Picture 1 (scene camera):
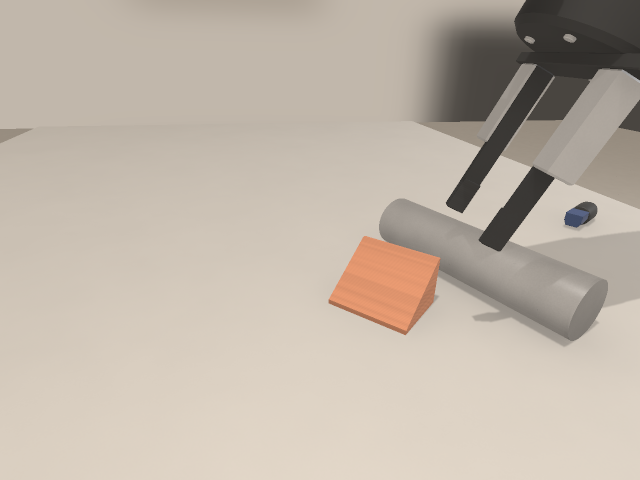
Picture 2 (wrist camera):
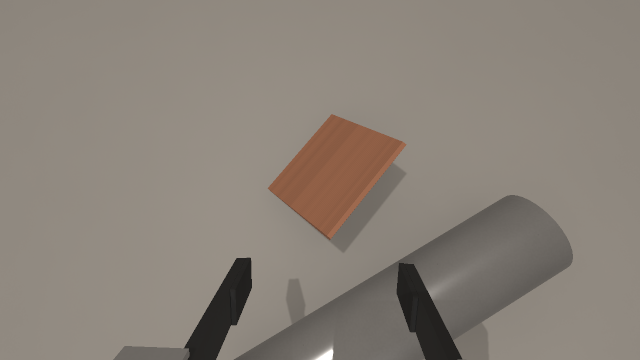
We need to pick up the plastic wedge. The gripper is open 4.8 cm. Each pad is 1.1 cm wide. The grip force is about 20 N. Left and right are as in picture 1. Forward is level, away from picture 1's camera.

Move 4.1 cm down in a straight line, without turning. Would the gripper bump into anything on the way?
Yes
